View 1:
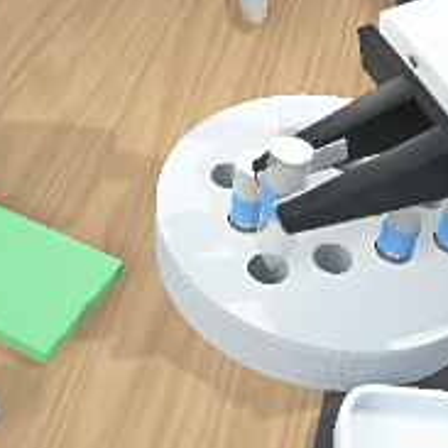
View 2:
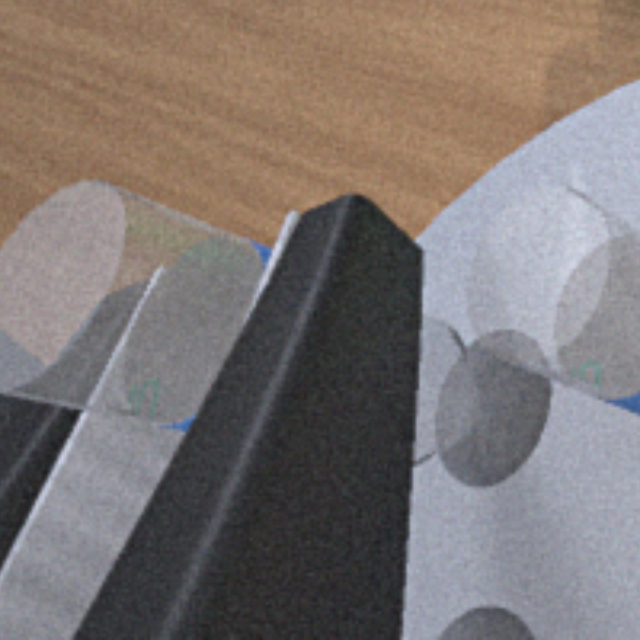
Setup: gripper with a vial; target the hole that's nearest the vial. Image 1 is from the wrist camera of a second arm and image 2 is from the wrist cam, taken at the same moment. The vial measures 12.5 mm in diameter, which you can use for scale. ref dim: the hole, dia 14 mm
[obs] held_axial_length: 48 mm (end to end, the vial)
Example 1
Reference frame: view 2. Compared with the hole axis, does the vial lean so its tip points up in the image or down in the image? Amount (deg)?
up, 1°
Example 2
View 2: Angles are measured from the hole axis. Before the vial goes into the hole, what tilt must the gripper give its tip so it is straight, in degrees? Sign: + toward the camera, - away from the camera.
+3°
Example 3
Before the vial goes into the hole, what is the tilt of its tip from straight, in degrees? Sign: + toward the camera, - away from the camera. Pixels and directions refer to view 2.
-3°
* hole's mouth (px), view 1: (268, 268)
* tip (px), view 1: (271, 265)
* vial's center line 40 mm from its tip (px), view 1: (288, 171)
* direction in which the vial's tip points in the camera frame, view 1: [-0.05, 0.58, 0.82]
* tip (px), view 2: (479, 412)
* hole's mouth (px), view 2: (491, 404)
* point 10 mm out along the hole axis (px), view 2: (427, 382)
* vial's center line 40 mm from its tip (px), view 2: (149, 311)
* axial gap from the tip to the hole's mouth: 1.5 mm
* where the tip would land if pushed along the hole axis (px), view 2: (488, 414)
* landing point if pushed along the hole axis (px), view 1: (270, 268)
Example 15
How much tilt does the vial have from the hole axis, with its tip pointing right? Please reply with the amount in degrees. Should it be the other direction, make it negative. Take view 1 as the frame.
0
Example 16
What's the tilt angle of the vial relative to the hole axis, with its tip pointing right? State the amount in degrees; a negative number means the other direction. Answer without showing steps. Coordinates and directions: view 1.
0
